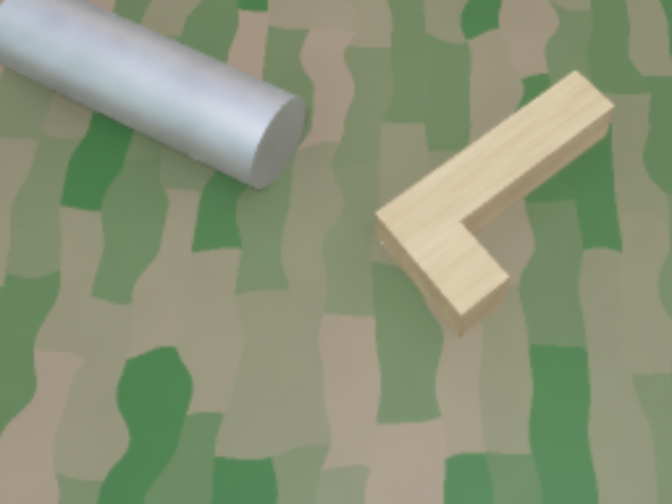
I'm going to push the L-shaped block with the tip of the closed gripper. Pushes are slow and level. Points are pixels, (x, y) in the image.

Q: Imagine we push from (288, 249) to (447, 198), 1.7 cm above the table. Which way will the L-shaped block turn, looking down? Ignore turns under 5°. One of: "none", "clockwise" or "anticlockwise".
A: none
